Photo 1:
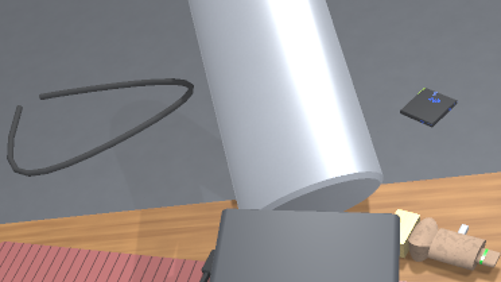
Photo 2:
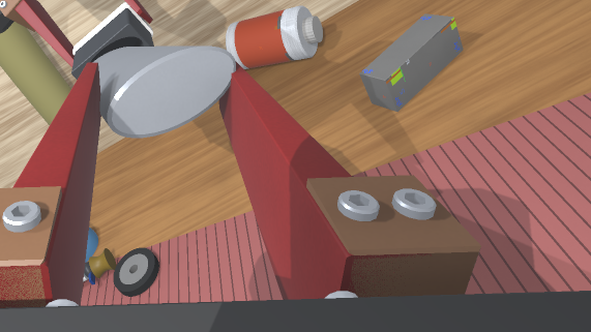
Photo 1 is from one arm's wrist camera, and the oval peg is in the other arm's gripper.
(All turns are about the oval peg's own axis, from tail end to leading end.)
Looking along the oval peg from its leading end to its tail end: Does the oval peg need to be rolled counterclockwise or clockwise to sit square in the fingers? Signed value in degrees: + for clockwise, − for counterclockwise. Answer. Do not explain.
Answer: -25

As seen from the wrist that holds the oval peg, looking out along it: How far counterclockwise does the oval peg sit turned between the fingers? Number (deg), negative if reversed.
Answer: 25

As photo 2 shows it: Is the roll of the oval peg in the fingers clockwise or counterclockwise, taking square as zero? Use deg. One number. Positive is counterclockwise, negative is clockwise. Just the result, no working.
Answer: 25
